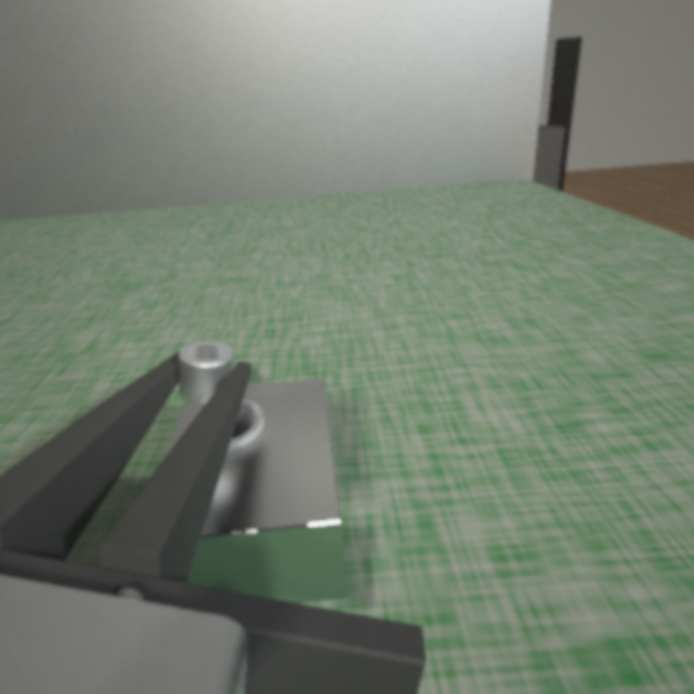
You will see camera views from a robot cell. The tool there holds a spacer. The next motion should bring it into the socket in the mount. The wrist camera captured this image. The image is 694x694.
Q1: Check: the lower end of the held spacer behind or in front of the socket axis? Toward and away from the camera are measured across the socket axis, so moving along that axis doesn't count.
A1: behind
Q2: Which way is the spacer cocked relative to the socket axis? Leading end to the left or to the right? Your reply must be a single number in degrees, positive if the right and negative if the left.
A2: -11.2
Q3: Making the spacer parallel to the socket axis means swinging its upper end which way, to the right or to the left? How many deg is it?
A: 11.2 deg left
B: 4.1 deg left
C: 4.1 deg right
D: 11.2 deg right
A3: A
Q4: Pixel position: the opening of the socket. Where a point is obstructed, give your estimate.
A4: [228, 419]
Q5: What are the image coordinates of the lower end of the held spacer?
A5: [205, 388]
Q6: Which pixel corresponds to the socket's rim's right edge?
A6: [255, 412]
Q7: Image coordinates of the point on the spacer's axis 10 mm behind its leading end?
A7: [206, 364]
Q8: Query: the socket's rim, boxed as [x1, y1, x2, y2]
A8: [201, 402, 255, 439]
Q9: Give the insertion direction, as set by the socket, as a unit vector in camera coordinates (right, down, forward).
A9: [0.08, 0.93, 0.37]
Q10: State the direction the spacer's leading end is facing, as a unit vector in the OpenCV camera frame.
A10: [-0.11, 0.95, 0.30]
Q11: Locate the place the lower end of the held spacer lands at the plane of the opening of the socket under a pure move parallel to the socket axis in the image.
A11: [211, 417]
